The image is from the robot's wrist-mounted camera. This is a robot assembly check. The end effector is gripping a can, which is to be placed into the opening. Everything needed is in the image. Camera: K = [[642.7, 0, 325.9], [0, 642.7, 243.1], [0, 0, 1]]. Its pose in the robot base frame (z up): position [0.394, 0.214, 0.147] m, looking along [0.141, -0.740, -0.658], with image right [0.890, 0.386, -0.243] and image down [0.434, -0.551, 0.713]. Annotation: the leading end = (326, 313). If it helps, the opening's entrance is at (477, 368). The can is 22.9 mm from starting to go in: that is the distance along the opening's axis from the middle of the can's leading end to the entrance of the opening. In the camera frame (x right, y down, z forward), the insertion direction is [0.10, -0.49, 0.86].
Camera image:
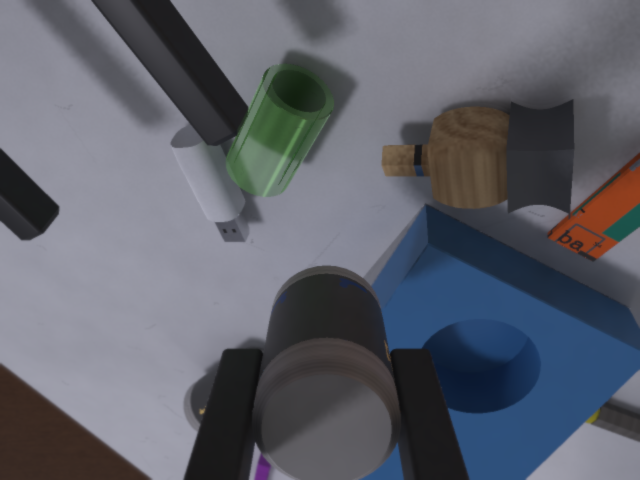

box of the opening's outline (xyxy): [416, 319, 540, 413]
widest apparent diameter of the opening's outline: 124 px
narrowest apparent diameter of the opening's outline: 94 px
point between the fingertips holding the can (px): (326, 368)
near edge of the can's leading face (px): (322, 270)
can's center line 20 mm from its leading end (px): (326, 351)
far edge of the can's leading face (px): (329, 354)
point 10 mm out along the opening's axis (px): (481, 390)
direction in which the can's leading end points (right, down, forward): [0.00, -0.33, 0.94]
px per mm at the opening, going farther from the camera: 2.5
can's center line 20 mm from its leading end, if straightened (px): (317, 364)
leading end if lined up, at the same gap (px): (485, 422)
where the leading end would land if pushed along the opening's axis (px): (334, 266)

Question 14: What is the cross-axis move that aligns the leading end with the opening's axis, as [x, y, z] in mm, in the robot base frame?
[55.0, -10.0, 3.4]

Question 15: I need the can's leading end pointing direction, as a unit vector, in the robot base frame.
[-0.01, -0.51, -0.86]

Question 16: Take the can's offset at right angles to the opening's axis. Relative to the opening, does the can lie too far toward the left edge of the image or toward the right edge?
It lies too far toward the left edge.

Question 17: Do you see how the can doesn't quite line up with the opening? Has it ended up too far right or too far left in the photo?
It's ended up too far left.

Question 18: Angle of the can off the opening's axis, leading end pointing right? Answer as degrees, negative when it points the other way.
-7

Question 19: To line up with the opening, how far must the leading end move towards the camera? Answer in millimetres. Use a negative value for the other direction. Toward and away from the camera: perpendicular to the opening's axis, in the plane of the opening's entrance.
-37

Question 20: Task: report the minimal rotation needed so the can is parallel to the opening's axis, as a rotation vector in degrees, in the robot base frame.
[12, -1, 0]

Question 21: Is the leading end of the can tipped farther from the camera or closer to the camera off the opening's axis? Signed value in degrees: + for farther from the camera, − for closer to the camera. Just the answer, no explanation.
10

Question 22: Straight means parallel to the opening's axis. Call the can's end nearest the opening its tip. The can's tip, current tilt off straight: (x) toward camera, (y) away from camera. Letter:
y
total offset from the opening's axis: 56 mm
